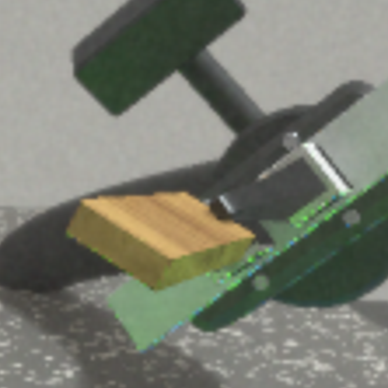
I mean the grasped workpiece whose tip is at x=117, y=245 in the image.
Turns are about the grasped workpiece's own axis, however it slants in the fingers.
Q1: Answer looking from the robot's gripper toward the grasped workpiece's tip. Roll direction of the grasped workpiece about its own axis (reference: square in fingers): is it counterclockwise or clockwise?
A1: Clockwise

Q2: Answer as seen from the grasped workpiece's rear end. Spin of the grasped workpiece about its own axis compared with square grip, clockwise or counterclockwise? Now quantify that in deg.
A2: 22° clockwise
